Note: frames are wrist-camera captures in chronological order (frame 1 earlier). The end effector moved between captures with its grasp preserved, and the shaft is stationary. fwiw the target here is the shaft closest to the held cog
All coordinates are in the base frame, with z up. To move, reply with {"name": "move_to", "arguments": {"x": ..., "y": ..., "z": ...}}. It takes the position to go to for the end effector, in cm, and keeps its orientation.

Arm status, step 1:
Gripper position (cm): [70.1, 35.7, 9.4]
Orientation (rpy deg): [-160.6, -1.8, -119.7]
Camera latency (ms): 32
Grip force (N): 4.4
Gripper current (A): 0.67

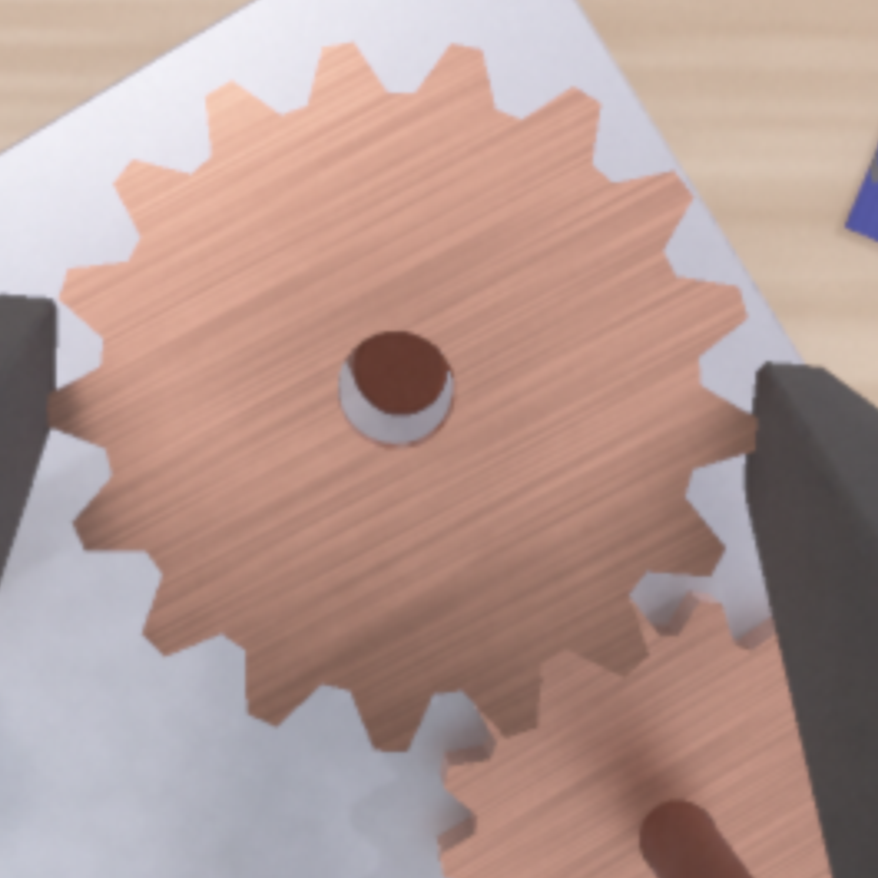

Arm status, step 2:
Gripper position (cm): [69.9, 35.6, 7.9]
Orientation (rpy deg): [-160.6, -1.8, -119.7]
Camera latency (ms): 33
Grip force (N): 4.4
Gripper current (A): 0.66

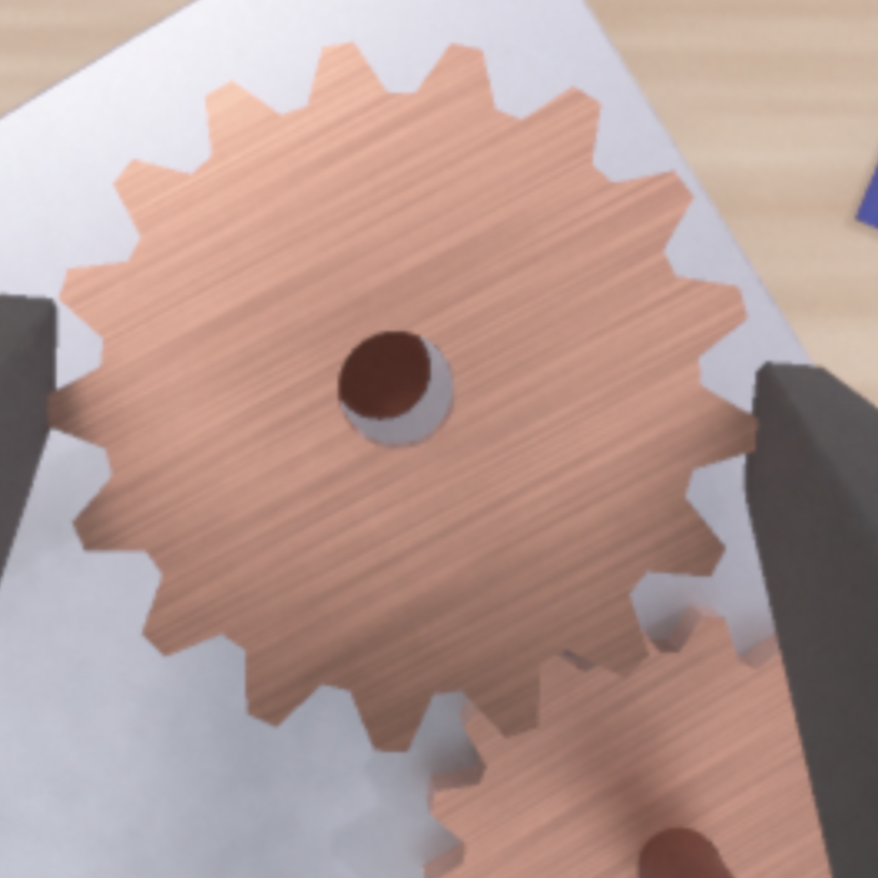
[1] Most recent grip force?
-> 4.4 N
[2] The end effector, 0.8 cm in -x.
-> {"name": "move_to", "arguments": {"x": 69.1, "y": 35.6, "z": 7.9}}
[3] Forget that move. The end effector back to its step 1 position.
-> {"name": "move_to", "arguments": {"x": 70.1, "y": 35.7, "z": 9.4}}
